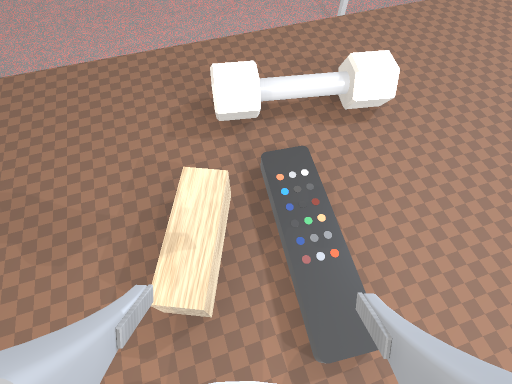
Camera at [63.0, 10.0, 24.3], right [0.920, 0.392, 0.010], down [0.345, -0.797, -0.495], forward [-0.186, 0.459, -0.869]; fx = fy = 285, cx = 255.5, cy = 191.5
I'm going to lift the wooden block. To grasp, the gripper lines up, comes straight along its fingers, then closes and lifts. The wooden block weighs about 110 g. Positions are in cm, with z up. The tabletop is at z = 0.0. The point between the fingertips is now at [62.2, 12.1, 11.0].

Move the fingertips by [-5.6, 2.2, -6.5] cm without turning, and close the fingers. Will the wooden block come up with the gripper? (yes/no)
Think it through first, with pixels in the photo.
Open fingertips: [130, 248] and [256, 252]
Their height above the table: 4.6 cm
Way in: clear.
Between the pads: nothing. They close 0.1 cm short of it.
Answer: no
